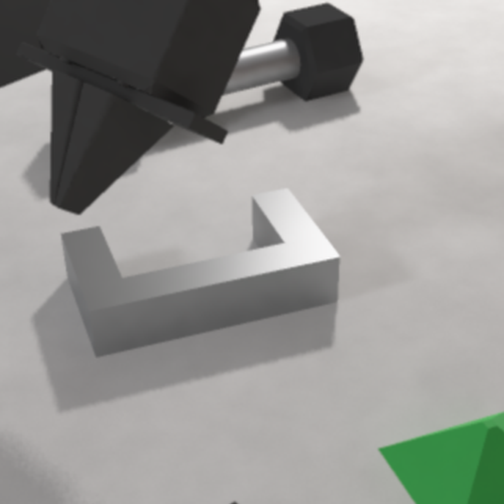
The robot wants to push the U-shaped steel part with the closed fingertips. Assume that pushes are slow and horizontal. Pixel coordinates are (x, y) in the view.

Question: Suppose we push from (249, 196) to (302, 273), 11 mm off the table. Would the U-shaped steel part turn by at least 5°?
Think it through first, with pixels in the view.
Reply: In the view, it goes mostly down.
The center of mass is at (203, 277).
The push's line passes right of the center of mass.
Pushing down, right of the center of mass, turns it clockwise.
Answer: Yes
